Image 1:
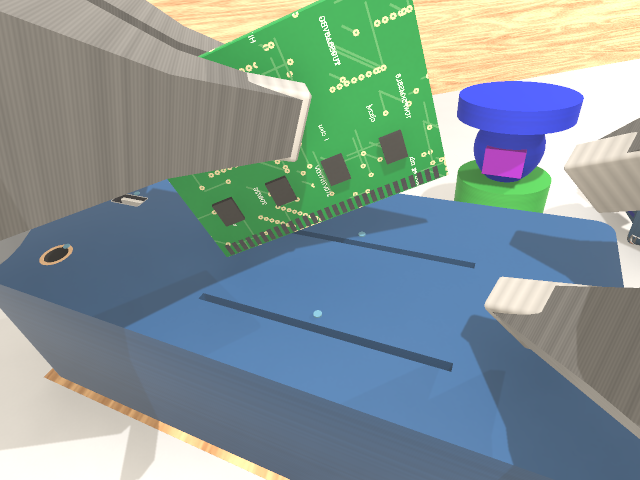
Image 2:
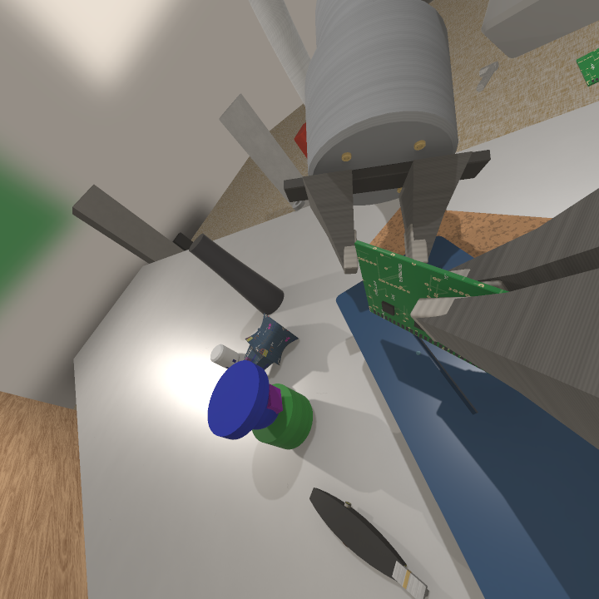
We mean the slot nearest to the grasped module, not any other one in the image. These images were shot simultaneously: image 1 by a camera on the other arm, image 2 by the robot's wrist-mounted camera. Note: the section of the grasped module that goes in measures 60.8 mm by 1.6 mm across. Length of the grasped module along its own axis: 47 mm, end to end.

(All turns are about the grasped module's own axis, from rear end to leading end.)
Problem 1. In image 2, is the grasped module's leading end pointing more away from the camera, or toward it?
away

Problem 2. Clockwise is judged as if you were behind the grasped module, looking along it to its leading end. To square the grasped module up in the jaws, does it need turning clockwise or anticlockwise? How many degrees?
anticlockwise, 6 degrees

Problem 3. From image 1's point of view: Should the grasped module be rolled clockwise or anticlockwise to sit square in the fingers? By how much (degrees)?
anticlockwise, 6 degrees
